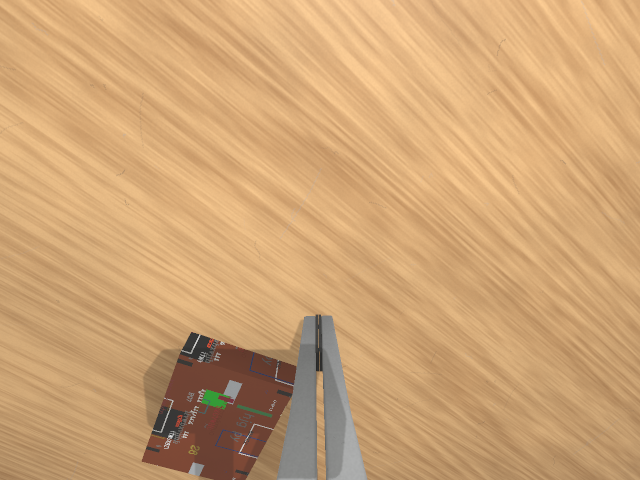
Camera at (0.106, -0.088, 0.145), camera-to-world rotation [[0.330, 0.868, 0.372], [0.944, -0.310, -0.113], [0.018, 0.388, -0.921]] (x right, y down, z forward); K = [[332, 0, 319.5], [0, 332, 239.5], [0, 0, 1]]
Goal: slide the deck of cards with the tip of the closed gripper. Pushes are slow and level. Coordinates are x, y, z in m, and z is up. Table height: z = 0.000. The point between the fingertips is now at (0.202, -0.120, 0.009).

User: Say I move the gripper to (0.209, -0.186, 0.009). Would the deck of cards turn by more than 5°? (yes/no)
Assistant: yes

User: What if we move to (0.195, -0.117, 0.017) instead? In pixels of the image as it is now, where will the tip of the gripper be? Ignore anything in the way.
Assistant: (319, 318)

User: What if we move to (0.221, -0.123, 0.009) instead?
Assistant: (326, 352)
